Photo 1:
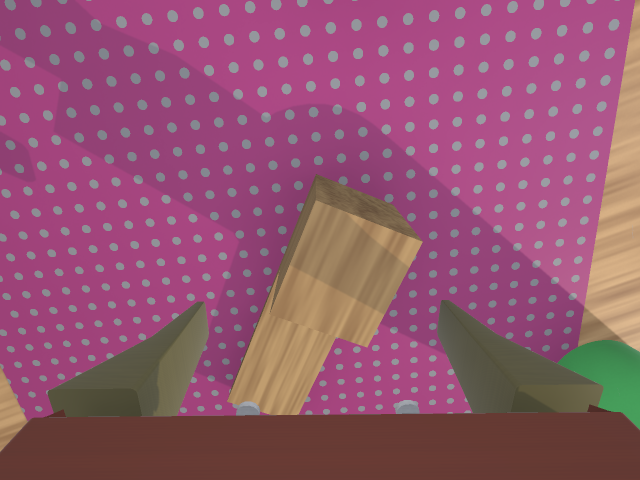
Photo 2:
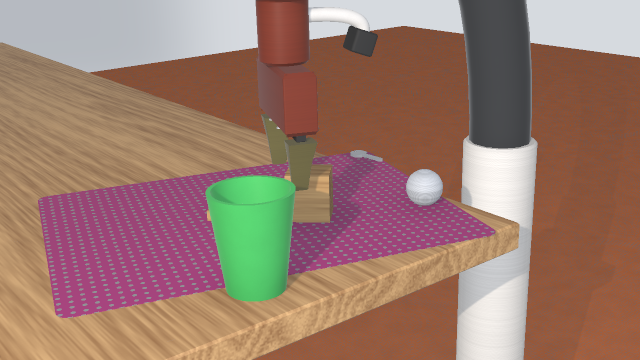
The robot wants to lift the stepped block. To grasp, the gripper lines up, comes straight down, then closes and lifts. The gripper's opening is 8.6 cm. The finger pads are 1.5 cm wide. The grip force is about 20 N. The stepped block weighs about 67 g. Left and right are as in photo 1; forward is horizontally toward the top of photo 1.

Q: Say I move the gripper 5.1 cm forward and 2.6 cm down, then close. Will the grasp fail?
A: Yes

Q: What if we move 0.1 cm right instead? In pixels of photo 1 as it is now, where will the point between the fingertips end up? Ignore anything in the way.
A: (325, 317)

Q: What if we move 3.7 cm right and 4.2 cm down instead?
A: (398, 269)

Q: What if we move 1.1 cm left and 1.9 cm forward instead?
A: (292, 271)

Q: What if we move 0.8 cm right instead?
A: (344, 317)

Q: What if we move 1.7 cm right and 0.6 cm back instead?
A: (368, 330)

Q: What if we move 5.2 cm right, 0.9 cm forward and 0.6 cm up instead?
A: (471, 302)
